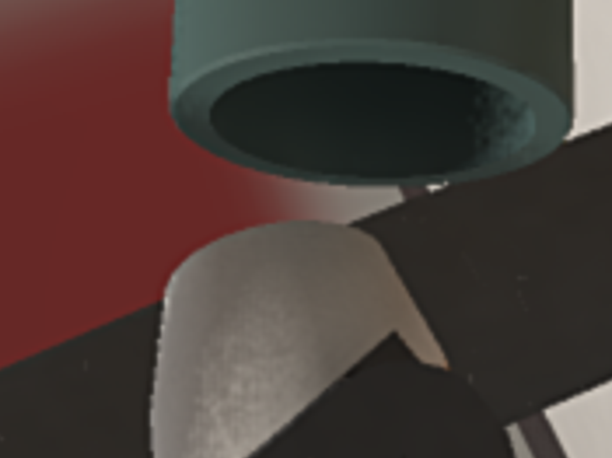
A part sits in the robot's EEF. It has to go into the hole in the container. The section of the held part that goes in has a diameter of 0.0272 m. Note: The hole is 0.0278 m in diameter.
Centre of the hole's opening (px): (373, 126)
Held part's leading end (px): (278, 283)
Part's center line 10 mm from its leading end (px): (297, 375)
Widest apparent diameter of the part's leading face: 223 px
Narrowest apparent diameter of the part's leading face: 112 px
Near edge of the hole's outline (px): (381, 62)
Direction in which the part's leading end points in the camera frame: [-0.23, -0.86, 0.45]
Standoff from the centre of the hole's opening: 10 mm
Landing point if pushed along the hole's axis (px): (281, 183)
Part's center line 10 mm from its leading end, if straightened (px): (274, 386)

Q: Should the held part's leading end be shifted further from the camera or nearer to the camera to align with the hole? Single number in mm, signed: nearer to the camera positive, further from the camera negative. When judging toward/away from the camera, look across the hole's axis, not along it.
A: 17

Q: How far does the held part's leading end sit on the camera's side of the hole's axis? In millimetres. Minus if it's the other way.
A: -17

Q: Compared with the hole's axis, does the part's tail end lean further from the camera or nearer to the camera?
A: Nearer

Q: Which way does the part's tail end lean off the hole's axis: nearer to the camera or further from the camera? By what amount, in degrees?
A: 17° nearer
